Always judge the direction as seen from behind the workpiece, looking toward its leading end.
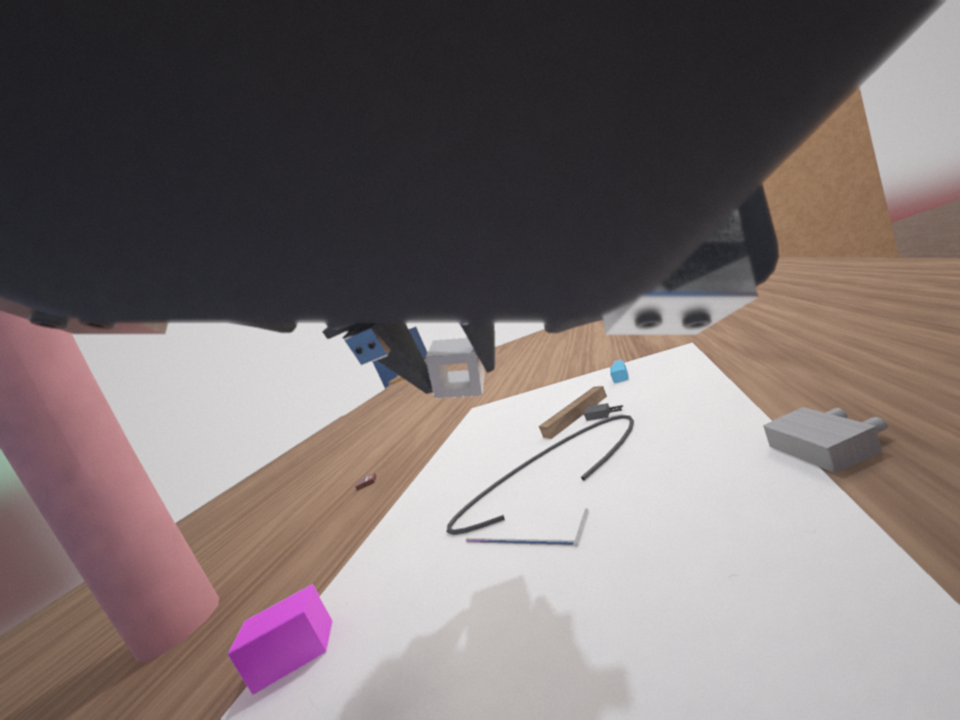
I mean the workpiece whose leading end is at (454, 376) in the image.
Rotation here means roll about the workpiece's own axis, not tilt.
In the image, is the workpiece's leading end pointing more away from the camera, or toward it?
toward
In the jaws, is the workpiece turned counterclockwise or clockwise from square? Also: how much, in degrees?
18° counterclockwise
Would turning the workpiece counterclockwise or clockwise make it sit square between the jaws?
clockwise
